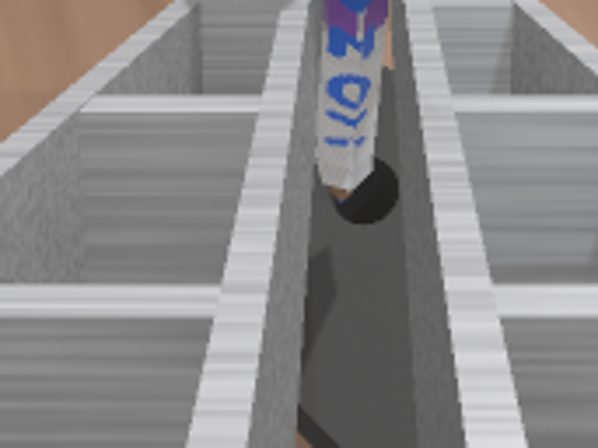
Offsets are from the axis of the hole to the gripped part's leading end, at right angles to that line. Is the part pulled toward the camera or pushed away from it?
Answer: pulled
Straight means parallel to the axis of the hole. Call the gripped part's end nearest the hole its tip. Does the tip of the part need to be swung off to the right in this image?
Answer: Yes.
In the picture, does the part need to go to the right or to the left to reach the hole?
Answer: It needs to go to the right.
